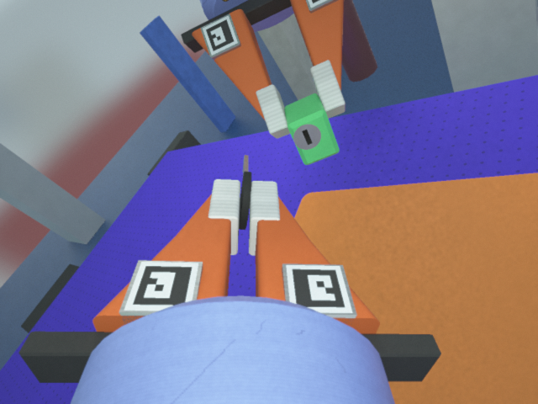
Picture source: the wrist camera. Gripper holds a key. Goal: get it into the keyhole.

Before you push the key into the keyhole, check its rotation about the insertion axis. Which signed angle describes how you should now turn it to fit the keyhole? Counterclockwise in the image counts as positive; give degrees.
+33.6°
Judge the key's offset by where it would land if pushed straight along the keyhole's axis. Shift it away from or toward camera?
Toward
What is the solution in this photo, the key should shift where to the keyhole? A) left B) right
B
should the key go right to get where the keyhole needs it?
yes
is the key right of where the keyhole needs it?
no
